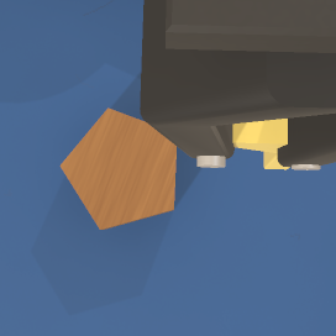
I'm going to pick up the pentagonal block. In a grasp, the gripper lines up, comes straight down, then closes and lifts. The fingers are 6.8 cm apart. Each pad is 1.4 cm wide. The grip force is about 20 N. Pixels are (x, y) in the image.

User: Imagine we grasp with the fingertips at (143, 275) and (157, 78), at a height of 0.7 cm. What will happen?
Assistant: It's held firmly, and lifts cleanly.
